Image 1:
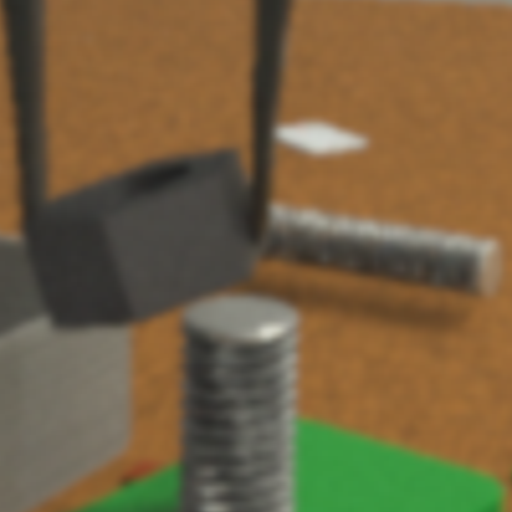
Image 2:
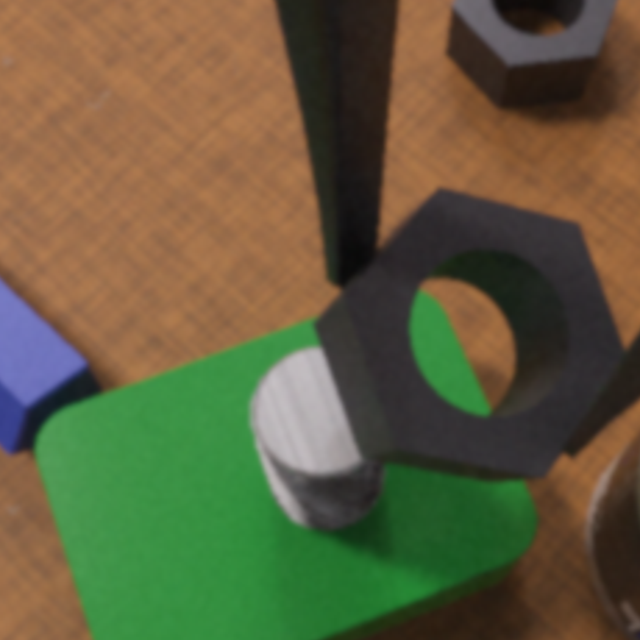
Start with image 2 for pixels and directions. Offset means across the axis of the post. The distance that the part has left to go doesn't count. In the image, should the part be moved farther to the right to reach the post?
No
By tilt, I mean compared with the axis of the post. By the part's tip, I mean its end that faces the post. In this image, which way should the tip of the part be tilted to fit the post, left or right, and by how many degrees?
Right, 15.3 degrees
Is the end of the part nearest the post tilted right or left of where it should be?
left
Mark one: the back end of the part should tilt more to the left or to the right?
left
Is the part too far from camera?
Yes
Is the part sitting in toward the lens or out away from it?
out
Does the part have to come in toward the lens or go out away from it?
in
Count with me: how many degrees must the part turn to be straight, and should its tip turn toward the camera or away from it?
10.4 degrees, toward the camera.
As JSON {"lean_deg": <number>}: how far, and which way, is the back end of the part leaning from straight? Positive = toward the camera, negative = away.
{"lean_deg": 10.4}
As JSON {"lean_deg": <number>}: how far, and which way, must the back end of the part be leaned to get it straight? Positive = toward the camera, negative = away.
{"lean_deg": -10.4}
